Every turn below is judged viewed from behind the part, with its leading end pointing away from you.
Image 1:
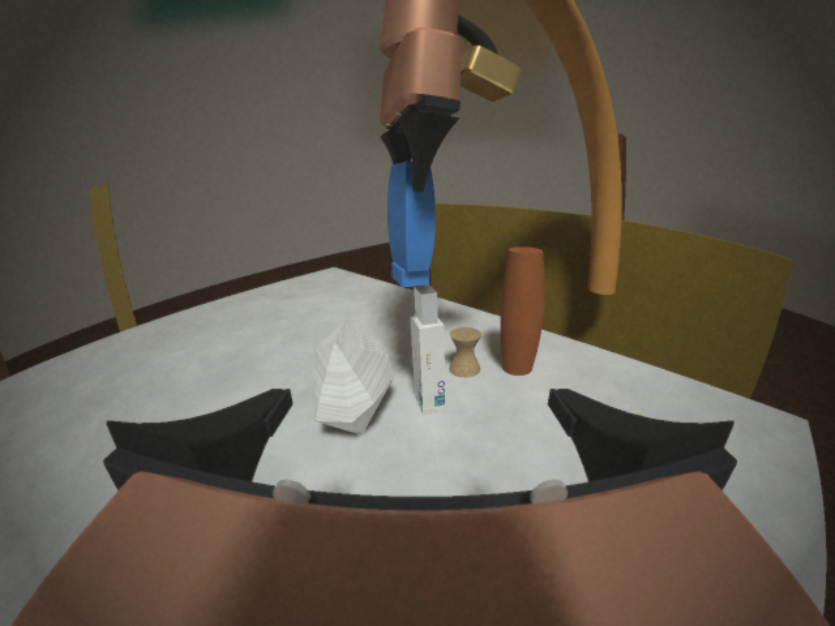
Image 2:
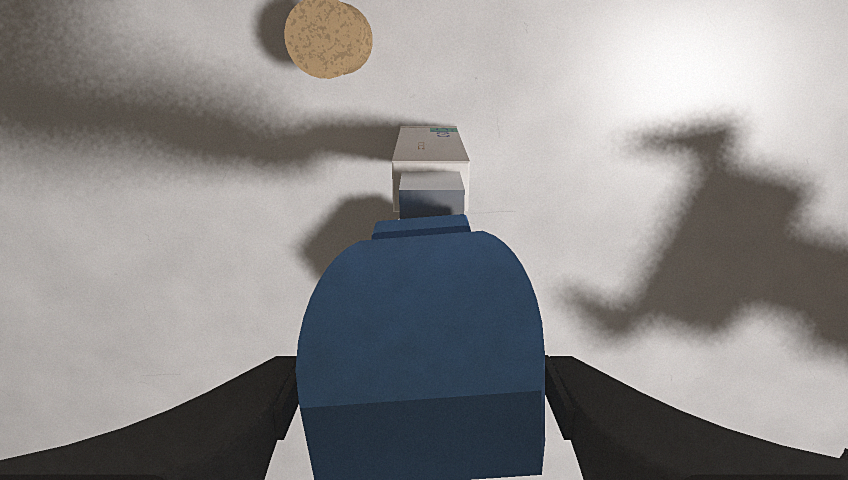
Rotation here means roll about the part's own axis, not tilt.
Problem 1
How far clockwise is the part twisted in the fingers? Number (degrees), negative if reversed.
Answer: -5
